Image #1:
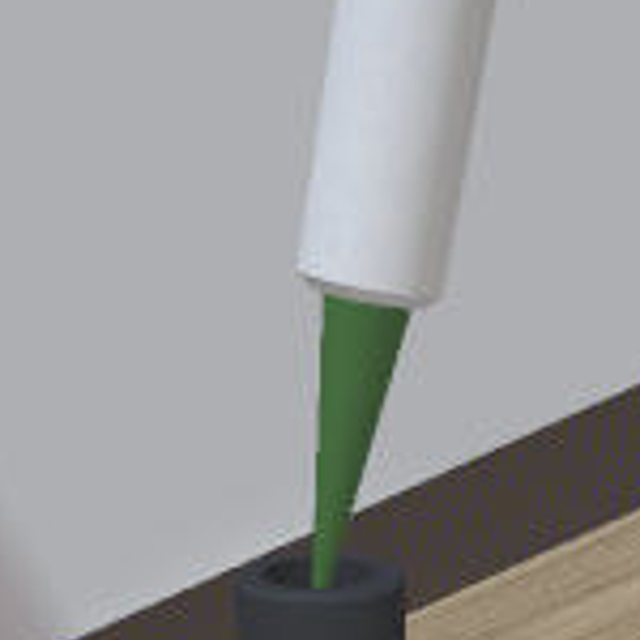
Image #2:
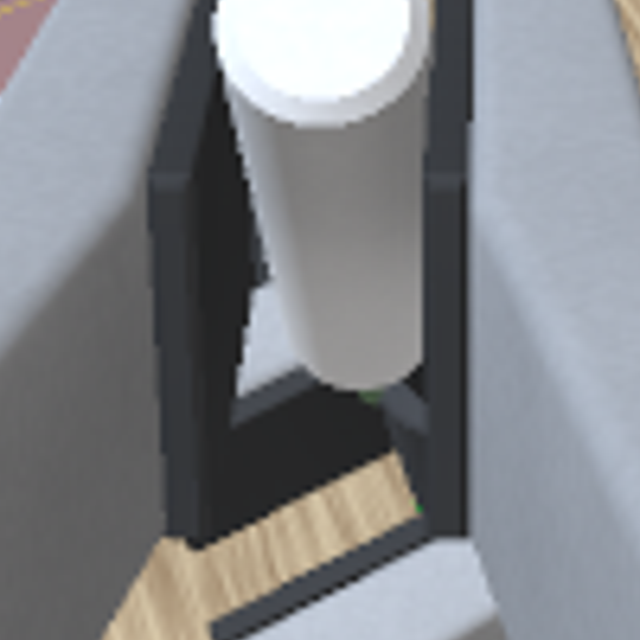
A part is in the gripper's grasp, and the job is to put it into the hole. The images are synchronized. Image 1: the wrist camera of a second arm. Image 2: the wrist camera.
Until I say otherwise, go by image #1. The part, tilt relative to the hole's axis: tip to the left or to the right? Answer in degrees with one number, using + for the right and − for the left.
-10

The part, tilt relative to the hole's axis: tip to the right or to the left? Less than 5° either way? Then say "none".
left

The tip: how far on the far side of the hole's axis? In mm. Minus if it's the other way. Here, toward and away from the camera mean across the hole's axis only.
-7.5

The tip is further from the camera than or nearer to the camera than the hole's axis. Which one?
nearer

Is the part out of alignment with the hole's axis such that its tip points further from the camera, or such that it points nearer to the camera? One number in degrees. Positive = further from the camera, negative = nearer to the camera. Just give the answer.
-1

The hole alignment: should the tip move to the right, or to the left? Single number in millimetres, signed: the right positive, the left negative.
0.0
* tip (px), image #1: [320, 586]
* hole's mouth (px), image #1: [319, 572]
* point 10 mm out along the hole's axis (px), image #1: [316, 448]
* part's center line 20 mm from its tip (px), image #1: [364, 320]
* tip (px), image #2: [371, 396]
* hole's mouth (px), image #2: [458, 353]
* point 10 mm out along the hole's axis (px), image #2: [443, 298]
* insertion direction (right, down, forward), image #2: [0.11, 0.47, 0.87]
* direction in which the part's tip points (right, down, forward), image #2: [0.01, 0.34, 0.94]
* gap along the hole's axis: 1.0 mm
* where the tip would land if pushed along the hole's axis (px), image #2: [373, 401]
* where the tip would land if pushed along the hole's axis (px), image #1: [320, 599]

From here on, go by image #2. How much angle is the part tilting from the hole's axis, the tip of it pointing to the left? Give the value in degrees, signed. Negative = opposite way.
3

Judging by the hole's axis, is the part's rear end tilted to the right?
yes

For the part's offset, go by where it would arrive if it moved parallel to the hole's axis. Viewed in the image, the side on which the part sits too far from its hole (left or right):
Left
